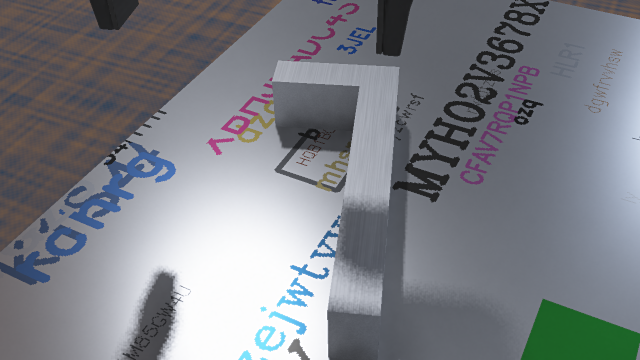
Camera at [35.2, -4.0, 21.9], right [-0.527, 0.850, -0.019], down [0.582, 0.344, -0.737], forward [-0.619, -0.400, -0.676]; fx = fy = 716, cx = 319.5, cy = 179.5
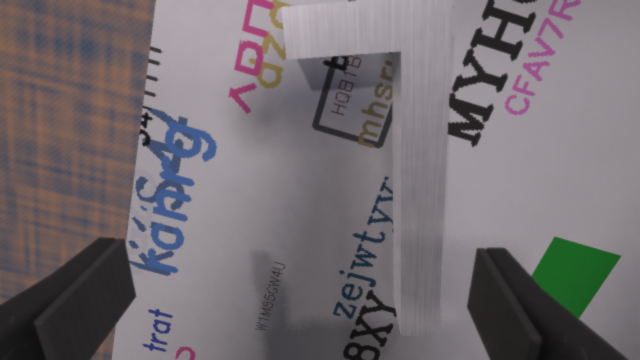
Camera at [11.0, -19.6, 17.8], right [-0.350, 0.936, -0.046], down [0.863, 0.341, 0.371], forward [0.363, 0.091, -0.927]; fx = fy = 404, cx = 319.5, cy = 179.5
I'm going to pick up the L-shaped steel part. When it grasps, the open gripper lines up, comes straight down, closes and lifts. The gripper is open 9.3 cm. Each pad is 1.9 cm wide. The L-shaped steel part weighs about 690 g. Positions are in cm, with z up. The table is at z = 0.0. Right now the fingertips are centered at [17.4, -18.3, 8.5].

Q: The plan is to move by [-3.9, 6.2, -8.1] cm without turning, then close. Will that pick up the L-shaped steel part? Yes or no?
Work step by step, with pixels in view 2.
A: Open fingertips: [371, 139] and [586, 142]
Their height above the table: 0.4 cm
Way in: clear.
The fingers overlap it by 2.3 cm from their tips.
Width at the pads: 1.7 cm
Once gripped, the pads press on it head-on.
Weight: about 690 g
Center of mass: [402, 151], 0.6 cm horizontally from the middle of where it's gripped
The pads can hold that.
Answer: Yes

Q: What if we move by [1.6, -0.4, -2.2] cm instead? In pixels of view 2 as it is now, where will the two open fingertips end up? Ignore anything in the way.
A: [142, 264] and [416, 271]

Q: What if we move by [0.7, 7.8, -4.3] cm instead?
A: [369, 283] and [608, 290]

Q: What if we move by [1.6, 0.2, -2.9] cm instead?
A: [167, 257] and [430, 265]
